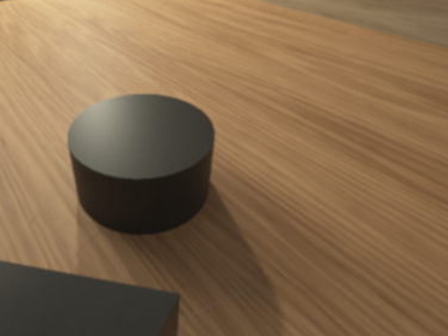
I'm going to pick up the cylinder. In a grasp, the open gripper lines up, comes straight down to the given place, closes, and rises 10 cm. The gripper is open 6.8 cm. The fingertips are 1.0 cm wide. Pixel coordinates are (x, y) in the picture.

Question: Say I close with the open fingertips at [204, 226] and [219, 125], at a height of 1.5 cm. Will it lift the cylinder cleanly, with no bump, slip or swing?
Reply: No.
